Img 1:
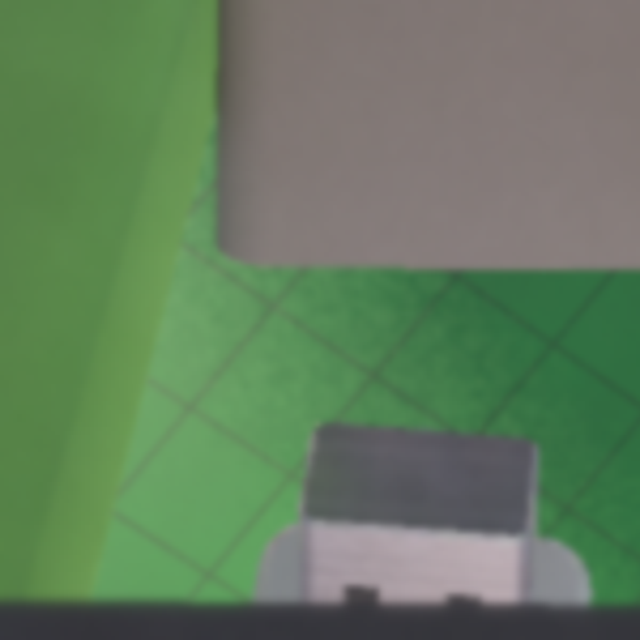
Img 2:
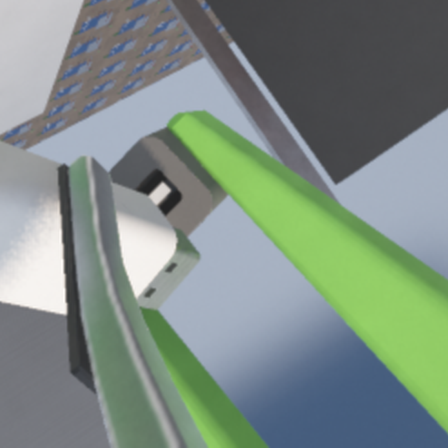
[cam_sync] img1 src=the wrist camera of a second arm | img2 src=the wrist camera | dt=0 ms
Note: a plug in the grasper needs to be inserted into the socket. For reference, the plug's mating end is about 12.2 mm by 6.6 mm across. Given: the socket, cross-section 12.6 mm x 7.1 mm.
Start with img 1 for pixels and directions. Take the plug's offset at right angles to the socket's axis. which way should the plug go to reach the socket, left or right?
left

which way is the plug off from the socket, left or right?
right

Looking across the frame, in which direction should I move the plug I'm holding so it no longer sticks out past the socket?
To the left.

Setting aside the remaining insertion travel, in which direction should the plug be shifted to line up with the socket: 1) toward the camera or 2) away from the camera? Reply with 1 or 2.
2

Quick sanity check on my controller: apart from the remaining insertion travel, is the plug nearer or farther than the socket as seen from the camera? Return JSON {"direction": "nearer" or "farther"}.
{"direction": "nearer"}

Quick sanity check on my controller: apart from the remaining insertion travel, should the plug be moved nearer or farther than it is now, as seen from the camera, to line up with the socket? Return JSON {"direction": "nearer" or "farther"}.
{"direction": "farther"}

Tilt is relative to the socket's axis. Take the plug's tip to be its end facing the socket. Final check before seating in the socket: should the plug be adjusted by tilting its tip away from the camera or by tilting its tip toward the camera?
It should be adjusted by tilting its tip 28° away from the camera.
